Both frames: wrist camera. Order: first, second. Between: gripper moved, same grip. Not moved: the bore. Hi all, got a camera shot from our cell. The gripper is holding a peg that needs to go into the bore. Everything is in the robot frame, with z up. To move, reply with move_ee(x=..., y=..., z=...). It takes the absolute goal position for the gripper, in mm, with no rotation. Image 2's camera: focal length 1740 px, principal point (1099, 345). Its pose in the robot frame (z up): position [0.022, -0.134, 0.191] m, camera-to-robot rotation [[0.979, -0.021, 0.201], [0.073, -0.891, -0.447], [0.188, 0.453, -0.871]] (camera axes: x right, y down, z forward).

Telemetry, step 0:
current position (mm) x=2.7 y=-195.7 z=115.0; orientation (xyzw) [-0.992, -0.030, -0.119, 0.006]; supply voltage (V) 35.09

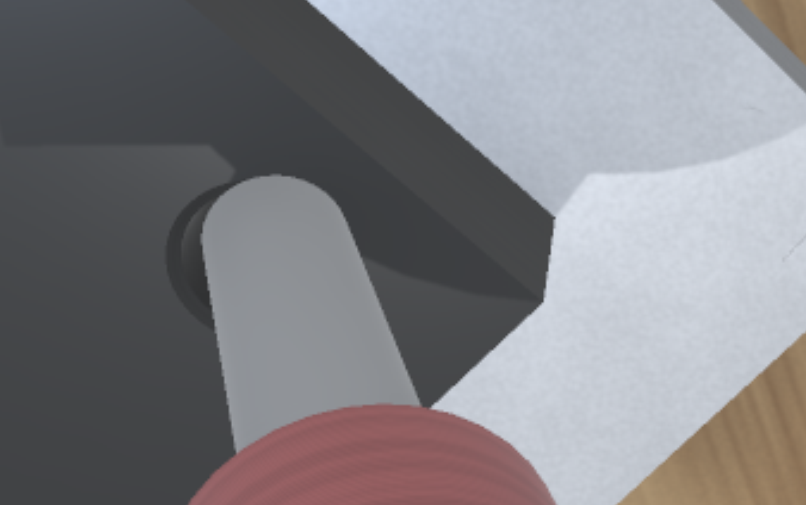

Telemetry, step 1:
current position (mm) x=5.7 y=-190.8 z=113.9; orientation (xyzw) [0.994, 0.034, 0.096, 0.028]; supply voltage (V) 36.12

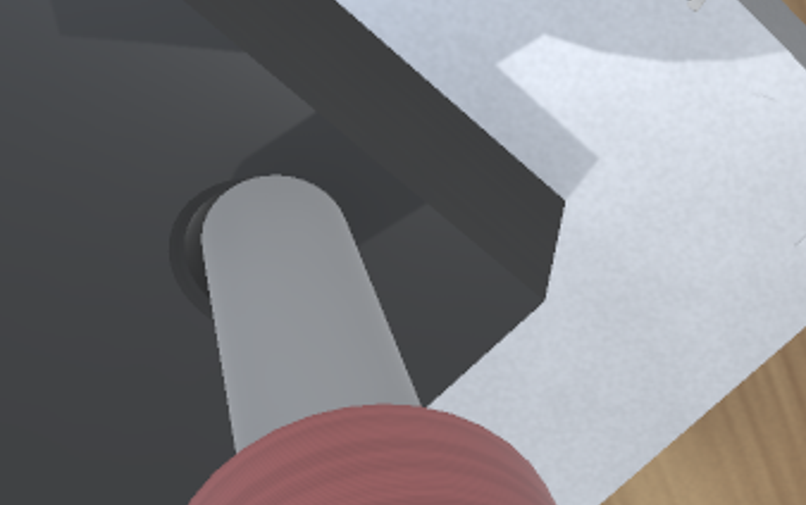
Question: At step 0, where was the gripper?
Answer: x=2.7 y=-195.7 z=115.0

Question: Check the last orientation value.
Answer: [0.994, 0.034, 0.096, 0.028]

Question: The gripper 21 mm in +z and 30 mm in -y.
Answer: move_ee(x=5.7, y=-220.8, z=134.9)
